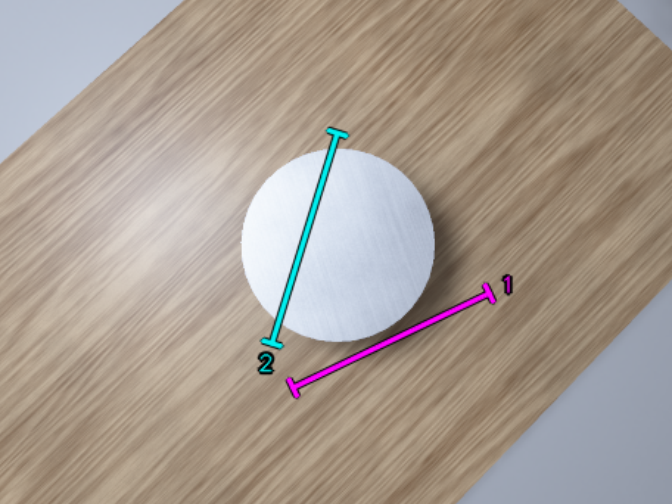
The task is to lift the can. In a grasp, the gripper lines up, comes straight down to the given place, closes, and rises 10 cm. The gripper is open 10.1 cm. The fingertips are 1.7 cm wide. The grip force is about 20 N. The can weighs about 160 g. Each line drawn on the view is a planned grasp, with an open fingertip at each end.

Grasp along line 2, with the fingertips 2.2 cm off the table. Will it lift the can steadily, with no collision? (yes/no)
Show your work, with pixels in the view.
Open fingertips: (271, 343) and (337, 133)
Way in: clear.
The fingers overlap it by 1.3 cm from their tips.
Width at the pads: 8.3 cm
Once gripped, the pads press on it about 10° from head-on.
Weight: about 160 g
Center of mass: (339, 246), 1.6 cm horizontally from the middle of where it's gripped
The pads can hold that.
Answer: yes
